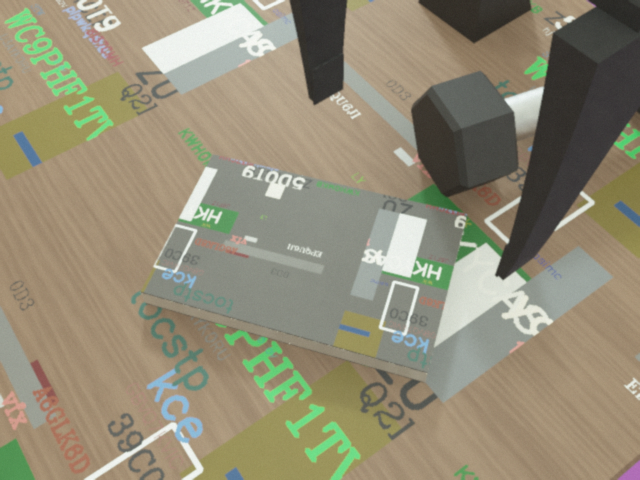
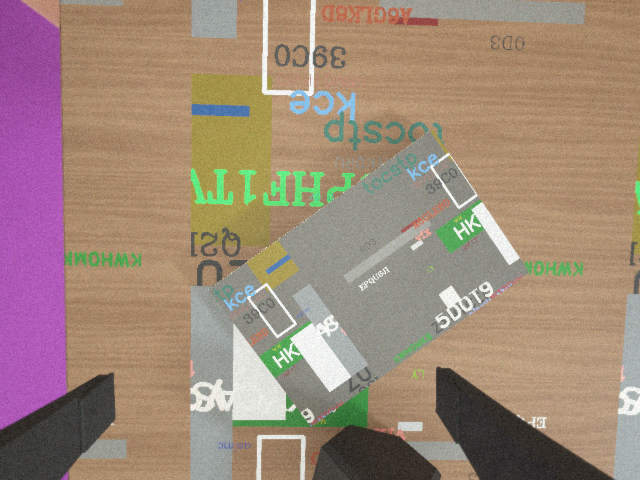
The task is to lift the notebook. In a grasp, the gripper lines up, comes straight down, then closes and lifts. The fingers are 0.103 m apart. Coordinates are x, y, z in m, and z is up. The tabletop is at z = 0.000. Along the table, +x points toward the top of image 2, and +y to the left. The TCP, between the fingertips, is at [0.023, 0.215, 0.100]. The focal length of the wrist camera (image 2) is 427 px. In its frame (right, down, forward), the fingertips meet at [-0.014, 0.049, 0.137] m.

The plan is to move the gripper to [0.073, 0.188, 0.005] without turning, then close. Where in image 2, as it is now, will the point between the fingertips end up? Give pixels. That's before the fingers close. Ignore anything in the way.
[338, 225]

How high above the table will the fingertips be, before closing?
0.005 m

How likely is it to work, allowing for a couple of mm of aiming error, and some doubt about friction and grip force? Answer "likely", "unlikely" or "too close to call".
unlikely
